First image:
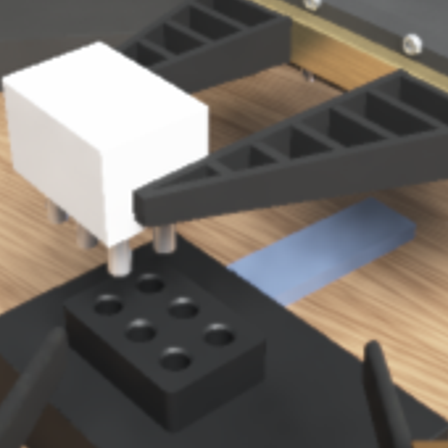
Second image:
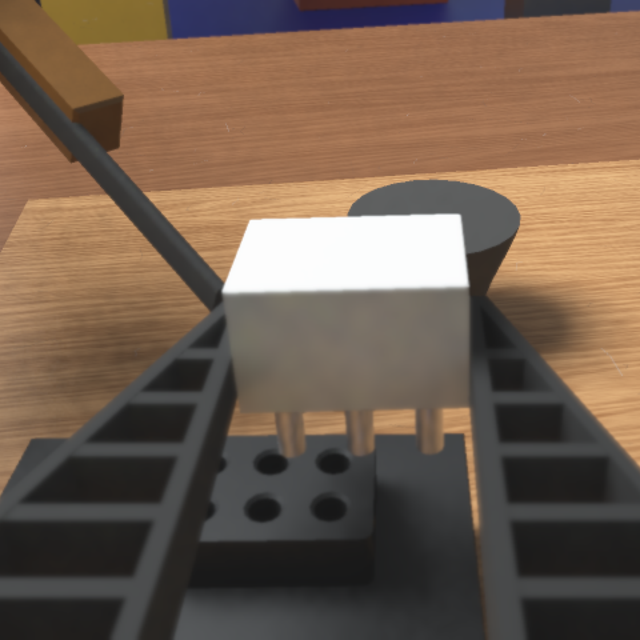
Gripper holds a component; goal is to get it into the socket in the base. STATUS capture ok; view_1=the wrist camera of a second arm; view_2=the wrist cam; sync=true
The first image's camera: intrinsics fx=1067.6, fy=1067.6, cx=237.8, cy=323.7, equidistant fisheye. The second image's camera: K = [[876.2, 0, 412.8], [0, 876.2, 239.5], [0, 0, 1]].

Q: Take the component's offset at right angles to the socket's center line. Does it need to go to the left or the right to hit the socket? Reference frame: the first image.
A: right

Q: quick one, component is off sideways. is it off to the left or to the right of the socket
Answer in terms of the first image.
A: to the left

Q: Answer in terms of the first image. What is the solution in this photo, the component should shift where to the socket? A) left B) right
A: B

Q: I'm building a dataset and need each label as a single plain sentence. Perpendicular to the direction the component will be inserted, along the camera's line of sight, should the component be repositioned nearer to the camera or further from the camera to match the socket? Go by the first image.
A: It should be repositioned nearer to the camera.

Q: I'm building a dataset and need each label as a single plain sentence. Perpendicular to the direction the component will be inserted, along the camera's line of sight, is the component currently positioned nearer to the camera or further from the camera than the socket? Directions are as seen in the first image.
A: It is positioned further from the camera.

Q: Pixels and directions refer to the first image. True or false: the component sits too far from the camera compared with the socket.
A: True

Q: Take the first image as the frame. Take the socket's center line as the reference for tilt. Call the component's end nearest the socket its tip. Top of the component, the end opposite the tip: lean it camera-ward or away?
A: Away

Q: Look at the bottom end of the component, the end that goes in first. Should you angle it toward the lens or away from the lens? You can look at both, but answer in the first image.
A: toward

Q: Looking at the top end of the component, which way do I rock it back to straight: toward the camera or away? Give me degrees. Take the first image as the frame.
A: Away from the camera, 2°
